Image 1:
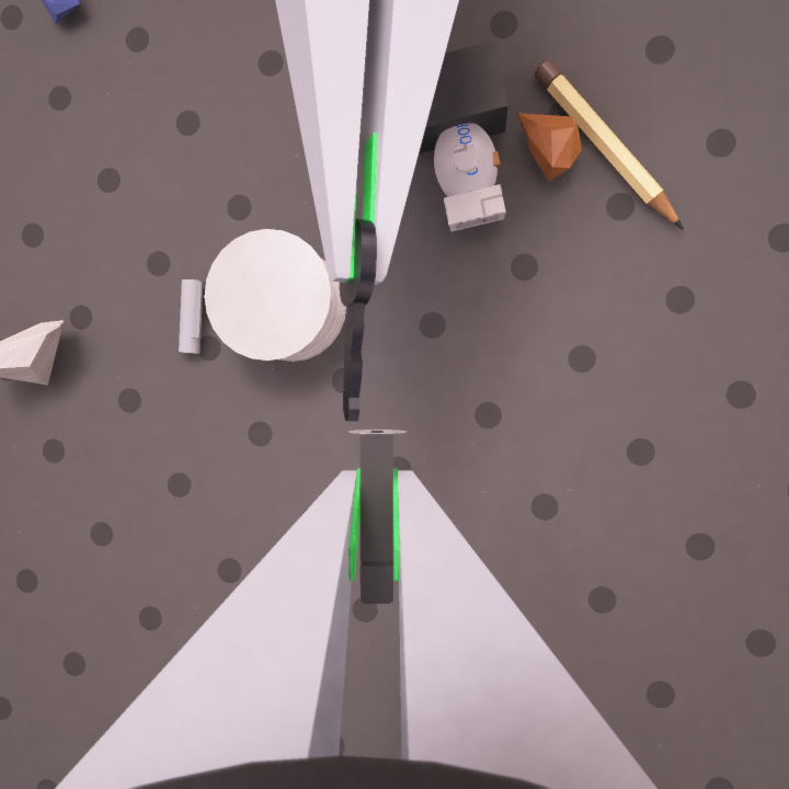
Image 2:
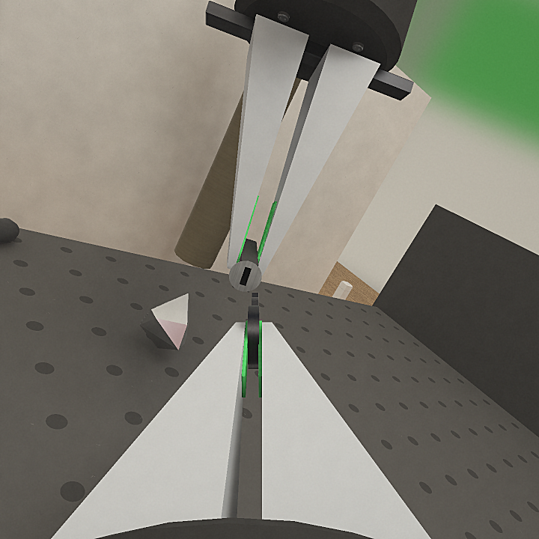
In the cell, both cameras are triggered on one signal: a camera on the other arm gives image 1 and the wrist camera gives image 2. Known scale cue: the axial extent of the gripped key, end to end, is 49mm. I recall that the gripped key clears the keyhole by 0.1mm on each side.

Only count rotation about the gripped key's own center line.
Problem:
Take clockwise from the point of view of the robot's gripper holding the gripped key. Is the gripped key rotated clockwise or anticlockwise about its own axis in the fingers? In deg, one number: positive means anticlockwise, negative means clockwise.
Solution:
0
